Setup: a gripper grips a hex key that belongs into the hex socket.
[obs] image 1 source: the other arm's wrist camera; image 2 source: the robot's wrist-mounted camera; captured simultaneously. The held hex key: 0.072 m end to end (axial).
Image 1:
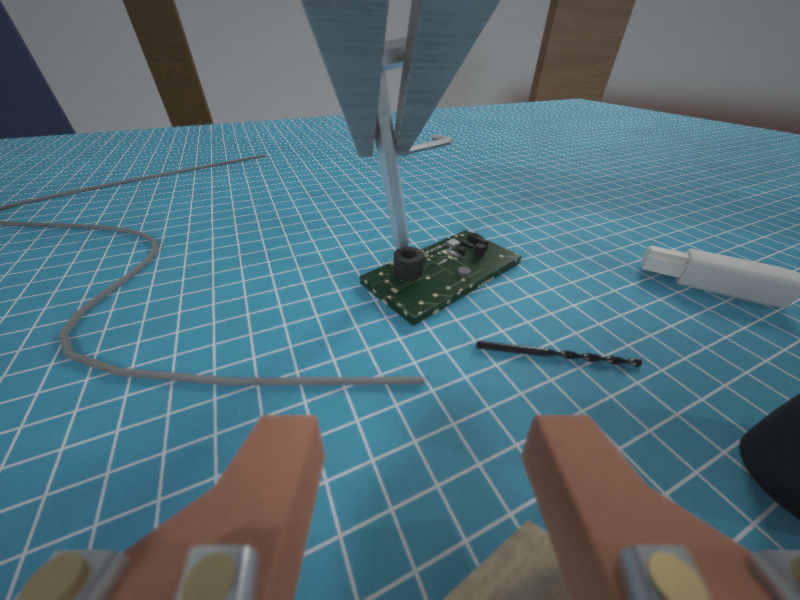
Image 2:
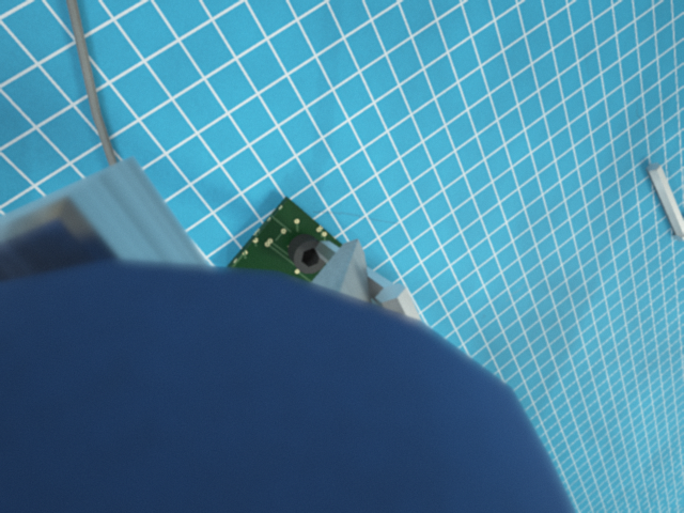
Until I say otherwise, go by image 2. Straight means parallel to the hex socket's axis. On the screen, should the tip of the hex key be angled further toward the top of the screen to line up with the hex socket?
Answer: Yes
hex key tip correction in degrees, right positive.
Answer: -5
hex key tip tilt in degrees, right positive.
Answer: 5
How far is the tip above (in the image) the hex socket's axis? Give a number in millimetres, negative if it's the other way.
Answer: 3.5
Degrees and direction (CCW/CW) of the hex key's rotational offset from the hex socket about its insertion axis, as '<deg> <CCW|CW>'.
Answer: 21 CW
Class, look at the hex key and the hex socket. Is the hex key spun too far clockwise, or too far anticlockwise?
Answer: clockwise
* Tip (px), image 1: (402, 245)
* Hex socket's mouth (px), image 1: (408, 254)
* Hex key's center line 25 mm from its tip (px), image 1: (393, 192)
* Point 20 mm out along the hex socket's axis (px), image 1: (410, 211)
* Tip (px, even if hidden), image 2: (324, 248)
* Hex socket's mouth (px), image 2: (310, 257)
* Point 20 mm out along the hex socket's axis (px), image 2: (327, 276)
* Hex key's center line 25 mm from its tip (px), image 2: (342, 262)
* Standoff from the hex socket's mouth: 1.6 mm
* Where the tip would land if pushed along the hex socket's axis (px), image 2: (322, 247)
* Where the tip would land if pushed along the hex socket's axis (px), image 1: (402, 248)
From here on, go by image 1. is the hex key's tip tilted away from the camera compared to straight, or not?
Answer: yes
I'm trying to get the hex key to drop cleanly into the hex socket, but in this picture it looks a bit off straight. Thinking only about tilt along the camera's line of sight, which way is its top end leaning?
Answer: Toward the camera
